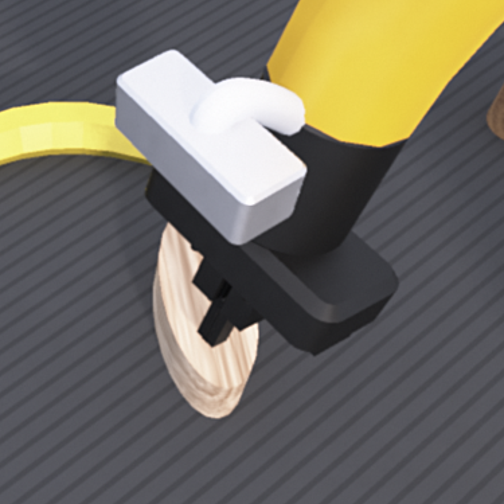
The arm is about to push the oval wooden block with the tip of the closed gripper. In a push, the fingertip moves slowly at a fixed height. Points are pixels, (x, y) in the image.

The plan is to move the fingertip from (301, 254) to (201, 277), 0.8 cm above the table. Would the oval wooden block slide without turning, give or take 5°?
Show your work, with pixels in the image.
In the image, it goes mostly left.
The center of mass is at (202, 309). Projected to the push's height, it's at (200, 318).
The push's line passes above the center of mass.
Pushing left, above the center of mass, turns it counterclockwise.
Answer: No.
